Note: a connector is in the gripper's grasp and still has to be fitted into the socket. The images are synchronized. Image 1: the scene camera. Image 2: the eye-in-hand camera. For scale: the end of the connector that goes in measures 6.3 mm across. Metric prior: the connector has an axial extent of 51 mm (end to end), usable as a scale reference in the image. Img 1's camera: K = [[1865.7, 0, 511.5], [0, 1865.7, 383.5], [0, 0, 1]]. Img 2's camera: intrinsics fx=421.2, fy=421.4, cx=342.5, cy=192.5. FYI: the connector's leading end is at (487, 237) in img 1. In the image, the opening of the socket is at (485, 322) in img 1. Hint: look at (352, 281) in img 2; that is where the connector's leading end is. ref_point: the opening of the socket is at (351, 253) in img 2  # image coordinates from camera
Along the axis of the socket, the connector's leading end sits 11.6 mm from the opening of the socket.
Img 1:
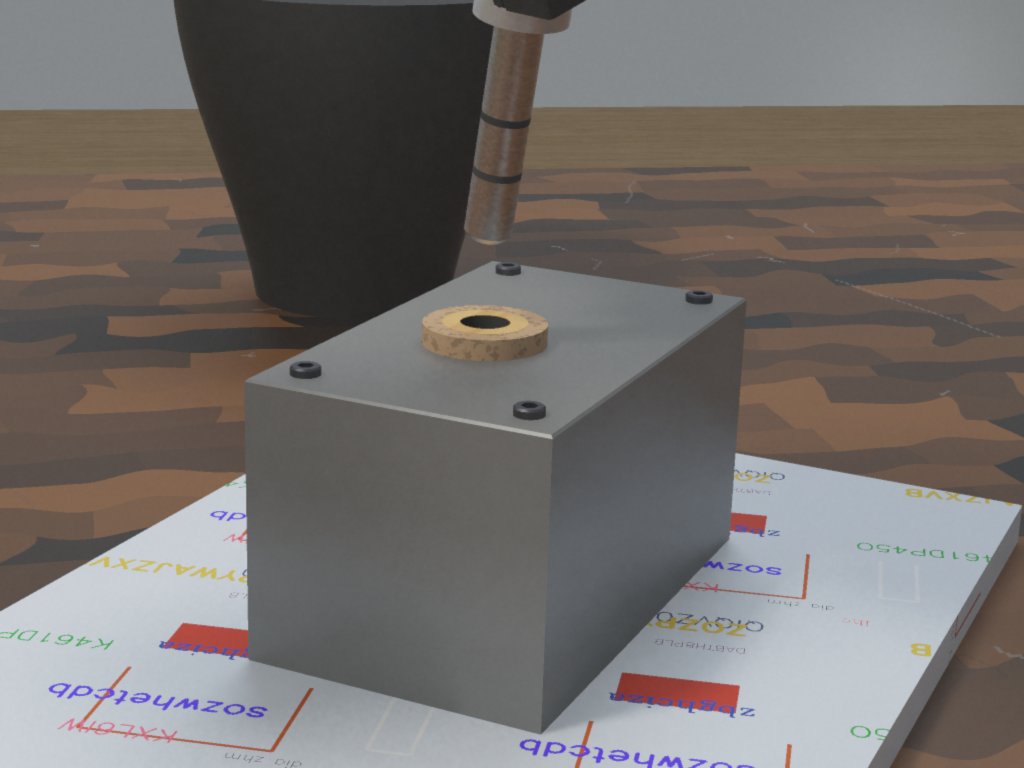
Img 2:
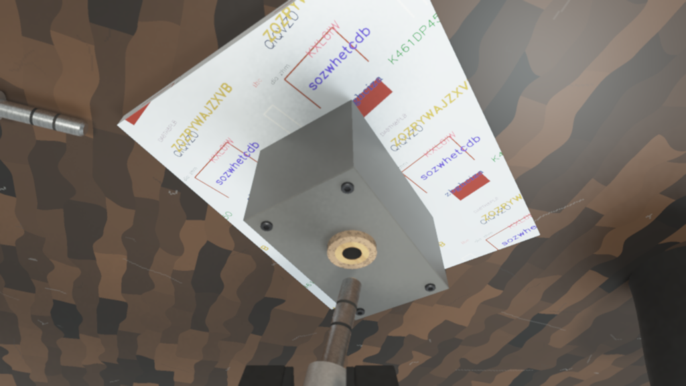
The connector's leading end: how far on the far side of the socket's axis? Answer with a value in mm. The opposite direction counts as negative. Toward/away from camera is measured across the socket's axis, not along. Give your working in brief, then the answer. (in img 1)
Img 1: tip at (487, 237), socket at (485, 322)
Img 2: tip at (352, 281), socket at (351, 253)
Let g be the gap along the axis, d the offset away from img 1's camera, and s the offset to the right in img 1
s ≈ -0.1 mm
In img 1 it looks 11.1 mm out along the axis: 0.96 g + 0.28 d = 11.1
In img 2 it looks 0.0 mm across the axis (right is positive): 0.83 d - 0.55 s = 0.0
Solving: g = 11.6 mm, d = -0.1 mm
Answer: -0.1
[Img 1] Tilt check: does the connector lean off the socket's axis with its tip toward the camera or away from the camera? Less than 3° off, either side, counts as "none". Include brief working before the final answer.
If it were straight, the connector would be seen about 76° from end-on
It's seen about 66° from end-on
Its rear end leans 76 - 66 = 10° toward the camera, so its tip points away from the camera
Answer: away
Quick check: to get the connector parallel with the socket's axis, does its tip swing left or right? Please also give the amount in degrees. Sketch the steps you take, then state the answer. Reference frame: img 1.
Tip at (487, 237)
20 mm back along its center line: (509, 93)
If it were straight, that would be at (491, 84)
The difference has a component of 18.2 px right
At about 7.88 px/mm, that's 18.2 / 7.88 = 2.3 mm
Its rear end leans asin(2.3 / 20) = 7° that way, so its tip points left
Answer: 7° right
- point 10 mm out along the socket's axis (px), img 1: (487, 249)
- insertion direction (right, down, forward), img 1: [-0.03, 0.95, 0.31]
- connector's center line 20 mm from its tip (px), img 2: (338, 338)
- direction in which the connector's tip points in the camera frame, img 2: [0.22, -0.65, 0.73]
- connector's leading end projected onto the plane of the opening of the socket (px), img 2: (351, 253)
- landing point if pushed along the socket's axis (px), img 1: (484, 322)
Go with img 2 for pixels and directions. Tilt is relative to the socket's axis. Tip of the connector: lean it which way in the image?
Left
